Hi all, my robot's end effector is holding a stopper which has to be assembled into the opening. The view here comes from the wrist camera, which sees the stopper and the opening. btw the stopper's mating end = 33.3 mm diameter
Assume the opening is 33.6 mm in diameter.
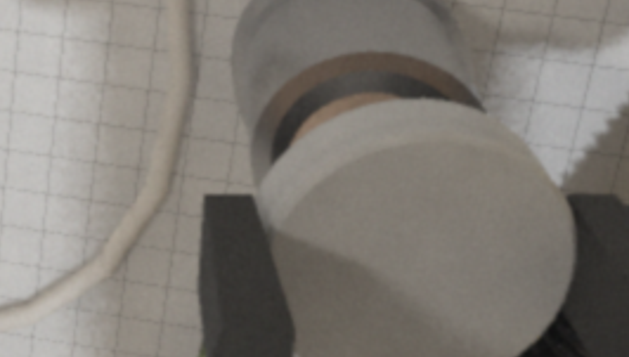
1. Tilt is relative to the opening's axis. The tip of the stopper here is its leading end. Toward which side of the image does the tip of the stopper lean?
Left

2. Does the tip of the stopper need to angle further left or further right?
Further right

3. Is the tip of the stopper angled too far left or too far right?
Too far left

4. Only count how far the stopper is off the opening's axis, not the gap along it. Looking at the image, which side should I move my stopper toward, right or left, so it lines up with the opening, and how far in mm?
Right, 1 mm

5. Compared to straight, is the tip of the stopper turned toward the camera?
Yes

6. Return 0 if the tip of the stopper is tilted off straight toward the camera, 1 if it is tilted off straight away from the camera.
0

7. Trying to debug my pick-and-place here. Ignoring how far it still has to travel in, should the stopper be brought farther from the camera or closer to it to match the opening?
Farther

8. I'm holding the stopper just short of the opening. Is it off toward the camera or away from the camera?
It's off toward the camera.

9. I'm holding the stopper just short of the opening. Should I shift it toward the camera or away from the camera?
I should shift it away from the camera.
